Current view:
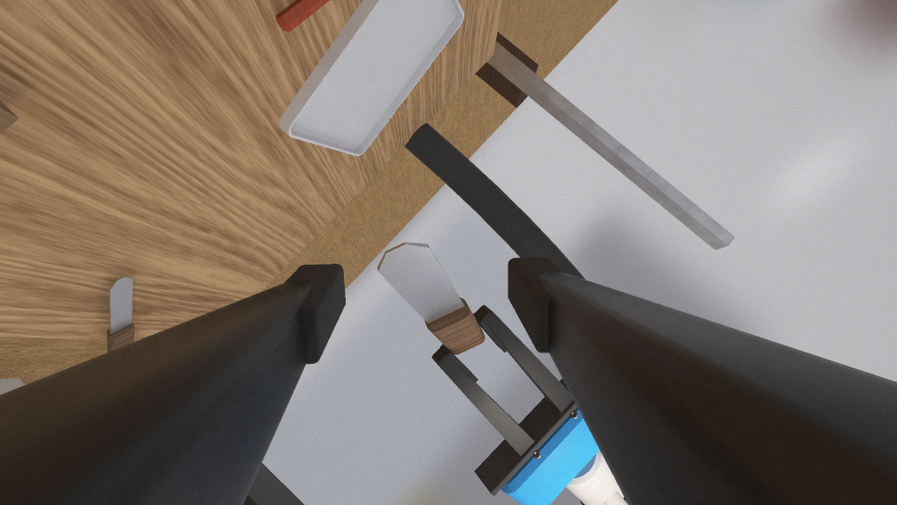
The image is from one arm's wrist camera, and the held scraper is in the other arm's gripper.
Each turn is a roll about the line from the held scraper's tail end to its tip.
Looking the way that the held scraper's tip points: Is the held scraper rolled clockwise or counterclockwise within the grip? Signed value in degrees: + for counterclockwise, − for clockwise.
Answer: 20
